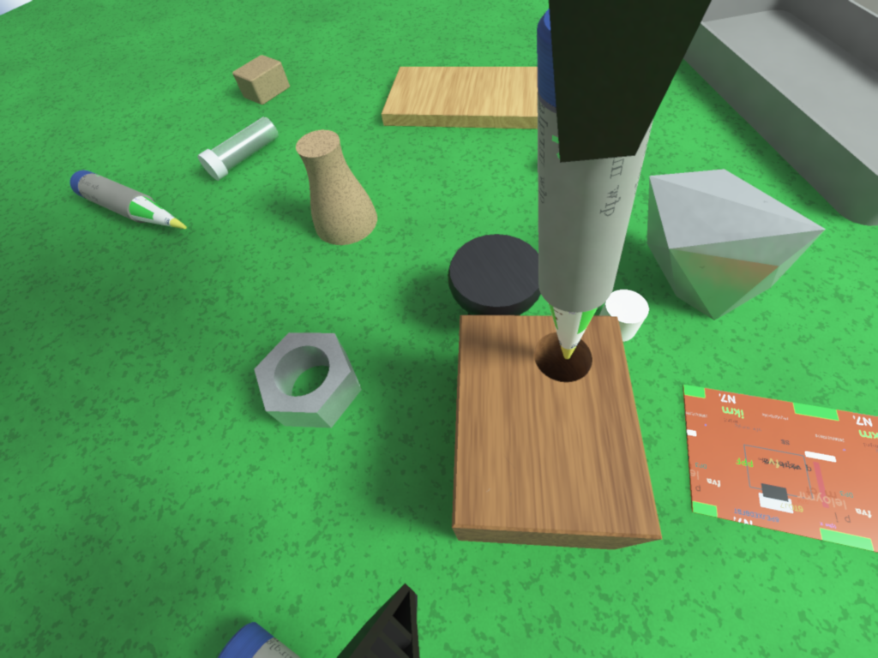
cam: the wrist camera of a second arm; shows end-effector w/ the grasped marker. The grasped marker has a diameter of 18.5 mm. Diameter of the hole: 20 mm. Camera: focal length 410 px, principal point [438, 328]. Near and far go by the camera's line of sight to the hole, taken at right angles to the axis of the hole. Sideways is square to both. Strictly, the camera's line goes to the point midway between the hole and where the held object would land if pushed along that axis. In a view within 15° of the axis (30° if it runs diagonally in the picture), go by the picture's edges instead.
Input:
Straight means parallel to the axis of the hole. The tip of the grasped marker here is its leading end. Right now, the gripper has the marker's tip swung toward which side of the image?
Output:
Right
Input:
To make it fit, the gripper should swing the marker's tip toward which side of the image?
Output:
Left
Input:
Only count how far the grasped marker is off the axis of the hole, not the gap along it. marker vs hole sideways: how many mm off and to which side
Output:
1.3 mm, right
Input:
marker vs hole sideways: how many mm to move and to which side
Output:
1.3 mm, left
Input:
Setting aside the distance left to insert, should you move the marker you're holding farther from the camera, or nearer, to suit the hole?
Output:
Farther
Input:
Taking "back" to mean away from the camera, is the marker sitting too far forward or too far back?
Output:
too far forward
